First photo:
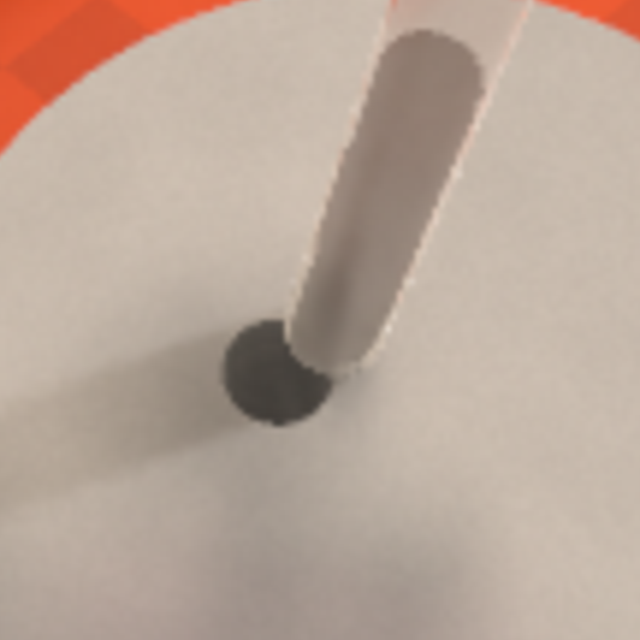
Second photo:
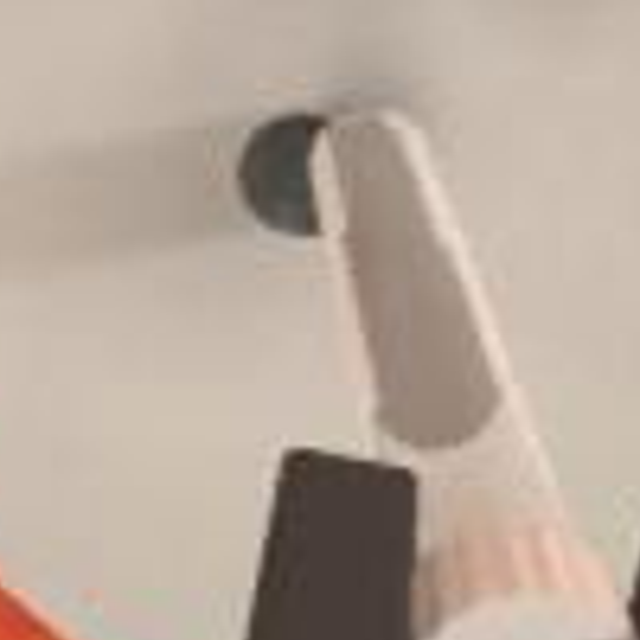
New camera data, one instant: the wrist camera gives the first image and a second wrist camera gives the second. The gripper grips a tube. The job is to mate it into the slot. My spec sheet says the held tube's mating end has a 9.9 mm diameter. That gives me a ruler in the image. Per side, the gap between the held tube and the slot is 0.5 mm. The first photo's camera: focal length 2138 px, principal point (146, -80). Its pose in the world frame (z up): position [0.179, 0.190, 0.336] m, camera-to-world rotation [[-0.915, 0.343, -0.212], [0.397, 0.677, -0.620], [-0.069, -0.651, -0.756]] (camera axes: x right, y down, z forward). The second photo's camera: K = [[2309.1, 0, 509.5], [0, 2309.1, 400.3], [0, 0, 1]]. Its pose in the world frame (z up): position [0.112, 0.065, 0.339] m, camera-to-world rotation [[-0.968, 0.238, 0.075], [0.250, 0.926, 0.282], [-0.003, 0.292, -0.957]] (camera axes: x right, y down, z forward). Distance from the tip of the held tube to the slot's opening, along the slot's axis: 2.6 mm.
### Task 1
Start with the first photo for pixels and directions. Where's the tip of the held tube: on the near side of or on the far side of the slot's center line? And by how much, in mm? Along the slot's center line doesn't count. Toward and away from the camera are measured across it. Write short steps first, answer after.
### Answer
The first photo: leading end at (332, 332), slot at (277, 371)
The second photo: leading end at (369, 162), slot at (303, 175)
Let g be the gap along the axis, d the offset away from the first photo's camera, and s the offset to the right in the first photo
s ≈ 4.6 mm
In the first photo it looks 4.3 mm out along the axis: 0.36 g + 0.93 d - 0.03 s = 4.3
In the second photo it looks -1.9 mm out along the axis: 0.34 g - 0.93 d + 0.16 s = -1.9
Solving: g = 2.6 mm, d = 3.8 mm
Final answer: 3.8 mm to the far side
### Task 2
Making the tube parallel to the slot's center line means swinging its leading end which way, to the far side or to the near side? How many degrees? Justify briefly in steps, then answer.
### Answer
Leading end at (332, 332)
50 mm back along its center line: (437, 58)
If it were straight, that would be at (373, 83)
The difference has a component of 35.9 px to the far side
At about 11.31 px/mm, that's 35.9 / 11.31 = 3.2 mm
Its back end leans asin(3.2 / 50) = 4° that way, so its leading end points to the near side
Final answer: 4° to the far side
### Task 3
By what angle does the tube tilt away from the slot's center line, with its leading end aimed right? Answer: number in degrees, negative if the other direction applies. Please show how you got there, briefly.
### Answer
Leading end at (332, 332)
50 mm back along its center line: (437, 58)
If it were straight, that would be at (373, 83)
The difference has a component of 60.3 px right
At about 13.08 px/mm, that's 60.3 / 13.08 = 4.6 mm
Its back end leans asin(4.6 / 50) = 5° that way, so its leading end points left
Final answer: -5
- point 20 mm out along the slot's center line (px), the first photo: (287, 288)
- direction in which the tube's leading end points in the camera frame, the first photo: [-0.09, 0.58, 0.81]
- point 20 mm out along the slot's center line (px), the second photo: (290, 265)
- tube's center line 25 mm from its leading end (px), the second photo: (400, 267)
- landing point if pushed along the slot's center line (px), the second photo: (370, 152)
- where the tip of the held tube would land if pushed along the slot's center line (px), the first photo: (330, 342)
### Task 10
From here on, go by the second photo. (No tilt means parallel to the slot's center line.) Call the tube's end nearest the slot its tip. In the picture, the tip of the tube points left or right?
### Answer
left
